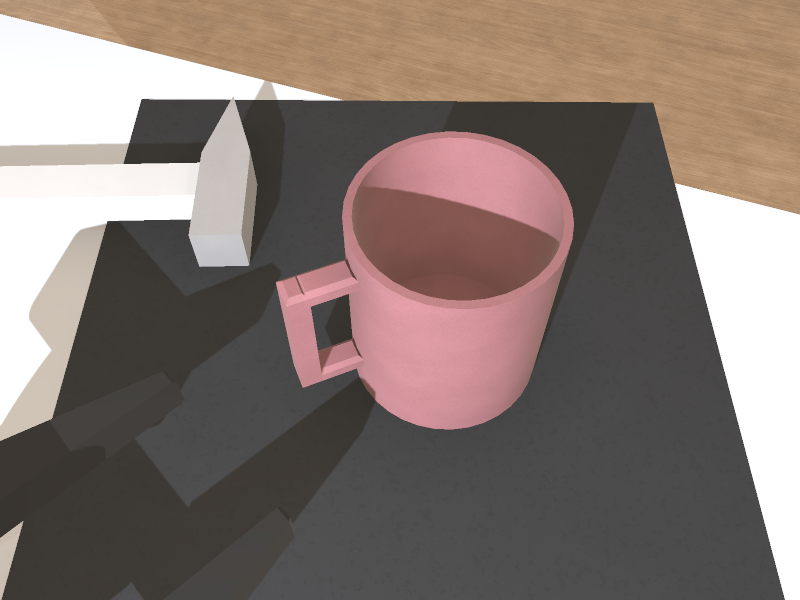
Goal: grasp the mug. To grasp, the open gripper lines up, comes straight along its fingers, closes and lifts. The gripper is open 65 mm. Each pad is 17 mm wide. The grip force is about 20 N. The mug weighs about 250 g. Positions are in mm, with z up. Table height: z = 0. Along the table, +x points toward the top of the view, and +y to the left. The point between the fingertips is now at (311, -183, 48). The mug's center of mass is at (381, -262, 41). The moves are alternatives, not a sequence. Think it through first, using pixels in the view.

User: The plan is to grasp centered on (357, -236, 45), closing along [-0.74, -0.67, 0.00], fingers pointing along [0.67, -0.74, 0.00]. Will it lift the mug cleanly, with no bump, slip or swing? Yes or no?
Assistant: Open fingertips: (324, 296) and (430, 398)
Their height above the table: 45 mm
Way in: clear.
The fingers overlap it by 27 mm from their tips.
Width at the pads: 12 mm
Once gripped, the pads press on it head-on.
Weight: about 250 g
Center of mass: (436, 301)
The pads can hold that.
Answer: Yes

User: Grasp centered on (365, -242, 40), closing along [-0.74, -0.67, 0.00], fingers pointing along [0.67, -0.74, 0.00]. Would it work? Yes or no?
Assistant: Open fingertips: (338, 288) and (443, 386)
Their height above the table: 40 mm
Way in: clear.
The fingers overlap it by 36 mm from their tips.
Width at the pads: 56 mm
Once gripped, the pads press on it head-on.
Weight: about 250 g
Center of mass: (436, 301)
The pads can hold that.
Answer: Yes

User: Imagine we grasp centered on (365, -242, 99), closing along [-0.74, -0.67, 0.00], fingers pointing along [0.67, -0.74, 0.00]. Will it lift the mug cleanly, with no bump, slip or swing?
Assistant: Open fingertips: (330, 197) and (453, 305)
Their height above the table: 99 mm
Way in: clear.
The fingers overlap it by 12 mm from their tips.
They meet a corner or a slope.
That's too steep for friction to hold.
Answer: No.

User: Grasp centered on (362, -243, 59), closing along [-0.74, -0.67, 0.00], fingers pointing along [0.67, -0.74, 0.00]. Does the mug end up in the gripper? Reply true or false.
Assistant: Open fingertips: (338, 267) and (448, 369)
Their height above the table: 59 mm
Way in: clear.
The fingers overlap it by 36 mm from their tips.
Width at the pads: 56 mm
Once gripped, the pads press on it head-on.
Weight: about 250 g
Center of mass: (436, 301)
The pads can hold that.
Answer: true

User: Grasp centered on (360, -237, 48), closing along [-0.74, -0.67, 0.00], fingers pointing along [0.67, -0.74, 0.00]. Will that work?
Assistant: Open fingertips: (326, 287) and (433, 388)
Their height above the table: 48 mm
Way in: clear.
The fingers overlap it by 30 mm from their tips.
Width at the pads: 44 mm
Once gripped, the pads press on it head-on.
Weight: about 250 g
Center of mass: (436, 301)
The pads can hold that.
Answer: Yes
